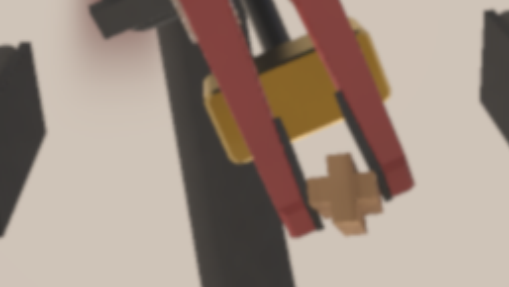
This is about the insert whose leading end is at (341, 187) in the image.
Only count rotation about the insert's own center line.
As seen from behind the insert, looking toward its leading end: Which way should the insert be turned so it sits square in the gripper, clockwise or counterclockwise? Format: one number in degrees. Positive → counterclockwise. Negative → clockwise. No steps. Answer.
-17.6
